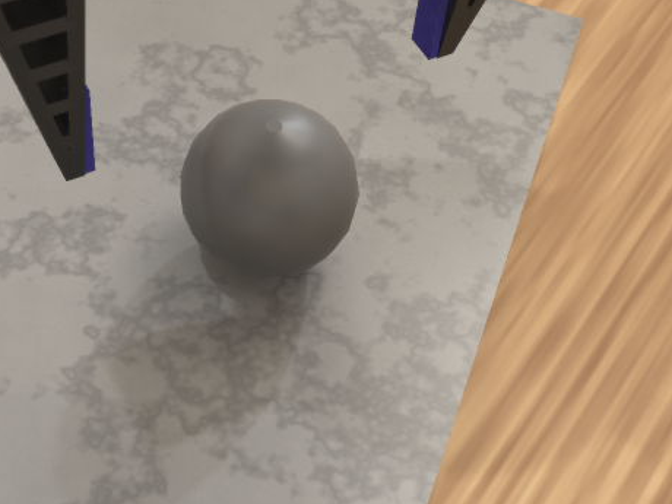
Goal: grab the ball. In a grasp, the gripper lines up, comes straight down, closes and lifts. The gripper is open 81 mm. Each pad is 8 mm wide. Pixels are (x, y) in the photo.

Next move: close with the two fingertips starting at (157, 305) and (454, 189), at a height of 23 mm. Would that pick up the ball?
No
